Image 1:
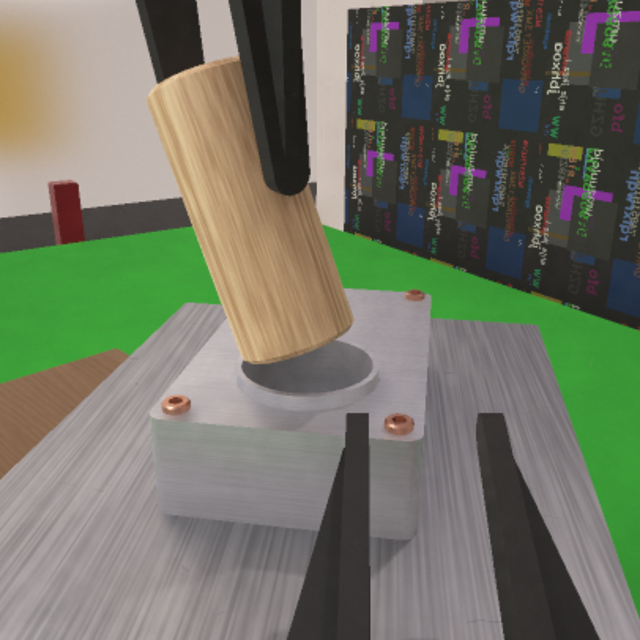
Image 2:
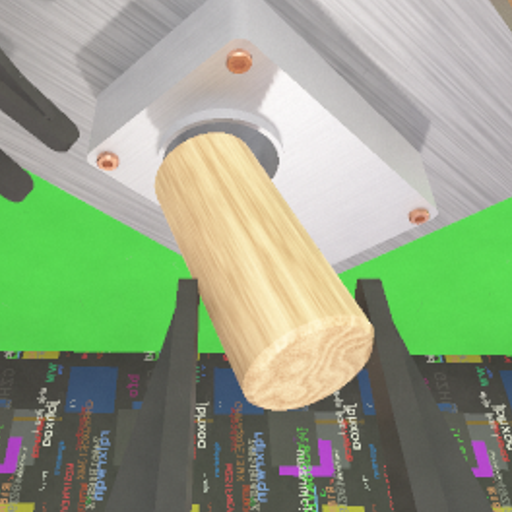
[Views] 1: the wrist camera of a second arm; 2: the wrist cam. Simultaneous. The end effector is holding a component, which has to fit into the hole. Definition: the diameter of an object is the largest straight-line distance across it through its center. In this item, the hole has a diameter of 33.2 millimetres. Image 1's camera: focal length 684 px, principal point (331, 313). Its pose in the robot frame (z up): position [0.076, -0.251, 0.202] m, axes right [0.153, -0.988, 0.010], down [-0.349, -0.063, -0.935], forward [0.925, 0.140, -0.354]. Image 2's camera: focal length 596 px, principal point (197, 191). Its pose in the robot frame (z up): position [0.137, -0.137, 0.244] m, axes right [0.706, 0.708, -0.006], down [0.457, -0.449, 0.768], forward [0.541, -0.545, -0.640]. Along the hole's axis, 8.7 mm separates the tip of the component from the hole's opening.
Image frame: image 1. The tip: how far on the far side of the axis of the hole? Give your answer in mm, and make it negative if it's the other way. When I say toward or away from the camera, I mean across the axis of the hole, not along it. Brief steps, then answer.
Image 1: tip at (299, 342), hole at (307, 363)
Image 2: tip at (203, 174), hole at (220, 164)
Let g be the gap along the axis, d the offset away from image 1's camera, and s the offset to the right in image 1
s ≈ -1.9 mm
In image 1 it looks 4.8 mm out along the axis: 0.91 g + 0.42 d = 4.8
In image 2 it looks -4.7 mm across the axis (right is positive): 0.8 d - 0.6 s = -4.7
Solving: g = 8.6 mm, d = -7.3 mm
Answer: -7.3
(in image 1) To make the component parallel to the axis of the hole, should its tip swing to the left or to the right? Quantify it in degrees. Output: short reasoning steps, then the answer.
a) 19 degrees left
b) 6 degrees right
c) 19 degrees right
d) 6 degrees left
Tip at (299, 342)
50 mm back along its center line: (226, 137)
If it were straight, that would be at (298, 125)
The difference has a component of 73.9 px to the left
At about 4.59 px/mm, that's 73.9 / 4.59 = 16.1 mm
Its back end leans asin(16.1 / 50) = 19° that way, so its tip points to the right
Answer: a
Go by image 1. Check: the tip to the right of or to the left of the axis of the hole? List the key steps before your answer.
Tip at (299, 342), hole at (307, 363)
Gap along the axis ≈ 8.7 mm
Pushed straight in, it lands at (299, 375)
Its miss has a component of 7.6 px to the left
Scale that way ≈ 4.05 px/mm
Offset = 7.6 / 4.05 = 1.9 mm
Answer: Left
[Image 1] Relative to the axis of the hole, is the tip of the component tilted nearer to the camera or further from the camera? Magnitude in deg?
Nearer, 11 degrees
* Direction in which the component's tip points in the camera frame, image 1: [0.32, 0.93, 0.18]
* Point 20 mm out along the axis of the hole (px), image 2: (222, 220)
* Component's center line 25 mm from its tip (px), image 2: (238, 235)
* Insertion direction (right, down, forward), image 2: [0.01, -0.77, 0.64]
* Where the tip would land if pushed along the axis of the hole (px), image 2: (203, 150)
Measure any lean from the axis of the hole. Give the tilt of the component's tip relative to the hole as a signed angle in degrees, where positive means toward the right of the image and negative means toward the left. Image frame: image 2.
-19°
